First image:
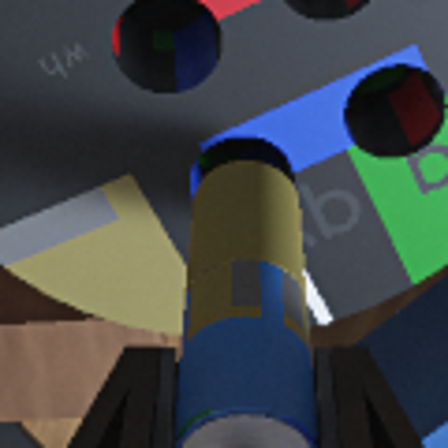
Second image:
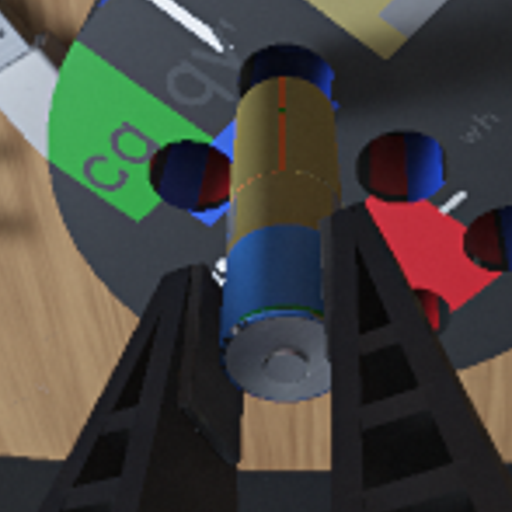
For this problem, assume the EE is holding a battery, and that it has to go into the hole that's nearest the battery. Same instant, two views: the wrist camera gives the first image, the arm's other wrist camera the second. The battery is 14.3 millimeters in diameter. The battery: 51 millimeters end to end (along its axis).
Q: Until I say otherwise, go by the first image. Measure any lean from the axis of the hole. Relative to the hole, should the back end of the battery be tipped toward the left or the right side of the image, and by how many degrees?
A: Toward the right side, 4.6 degrees
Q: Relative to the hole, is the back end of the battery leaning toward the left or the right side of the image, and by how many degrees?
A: Toward the left side, 4.6 degrees
